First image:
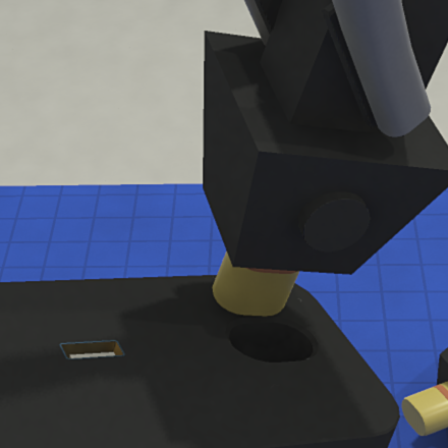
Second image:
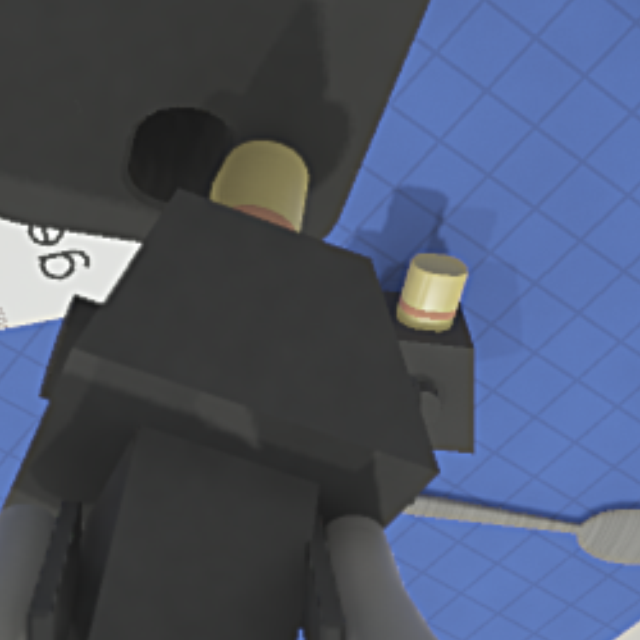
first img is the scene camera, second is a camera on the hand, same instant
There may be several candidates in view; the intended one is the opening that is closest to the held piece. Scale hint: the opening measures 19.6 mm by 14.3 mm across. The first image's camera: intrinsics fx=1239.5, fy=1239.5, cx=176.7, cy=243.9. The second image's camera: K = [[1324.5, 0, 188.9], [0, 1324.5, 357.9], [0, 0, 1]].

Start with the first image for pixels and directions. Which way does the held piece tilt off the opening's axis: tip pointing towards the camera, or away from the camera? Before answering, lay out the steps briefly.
Tip at (247, 297)
50 mm back along its center line: (324, 114)
If it were straight, that would be at (309, 97)
The difference has a component of 10.2 px towards the camera
At about 1.88 px/mm, that's 10.2 / 1.88 = 5.4 mm
Its back end leans asin(5.4 / 50) = 6° that way, so its tip points away from the camera
Answer: away
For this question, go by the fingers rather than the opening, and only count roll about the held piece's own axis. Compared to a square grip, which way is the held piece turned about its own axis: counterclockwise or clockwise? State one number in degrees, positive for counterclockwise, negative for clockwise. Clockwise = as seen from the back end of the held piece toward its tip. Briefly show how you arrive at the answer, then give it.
Across its tip, its midline runs from (214, 296) to (280, 299)
Square in the fingers, that would run from (218, 303) to (275, 292)
So it's rolled about 17° clockwise
Answer: -17
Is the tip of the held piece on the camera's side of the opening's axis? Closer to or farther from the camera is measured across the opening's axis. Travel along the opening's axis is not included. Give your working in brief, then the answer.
The first image: tip at (247, 297), opening at (272, 338)
The second image: tip at (259, 182), opening at (180, 162)
Let g be the gap along the axis, d the offset away from the first image's camera, and s the offset to the right in the first image
s ≈ -7.9 mm
In the first image it looks 6.9 mm out along the axis: 0.84 g + 0.54 d + 0.01 s = 6.9
In the second image it looks 11.4 mm across the axis (right is positive): 0.73 d - 0.69 s = 11.4
Solving: g = 3.1 mm, d = 8.1 mm
Answer: no
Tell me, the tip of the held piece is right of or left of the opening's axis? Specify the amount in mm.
left, 7.9 mm
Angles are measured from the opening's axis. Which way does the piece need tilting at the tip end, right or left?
Right
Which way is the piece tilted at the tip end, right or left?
Left
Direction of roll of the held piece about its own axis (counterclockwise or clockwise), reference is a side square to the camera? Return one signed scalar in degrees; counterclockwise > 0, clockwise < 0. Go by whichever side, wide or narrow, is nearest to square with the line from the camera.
30
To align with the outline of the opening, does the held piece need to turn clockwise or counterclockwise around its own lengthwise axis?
counterclockwise
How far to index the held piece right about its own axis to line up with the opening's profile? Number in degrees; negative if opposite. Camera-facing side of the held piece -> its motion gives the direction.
8
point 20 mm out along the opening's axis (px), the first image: (297, 262)
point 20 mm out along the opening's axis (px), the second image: (173, 269)
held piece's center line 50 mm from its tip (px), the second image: (201, 477)
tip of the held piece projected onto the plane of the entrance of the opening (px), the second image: (260, 166)
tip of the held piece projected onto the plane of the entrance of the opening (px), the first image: (244, 308)
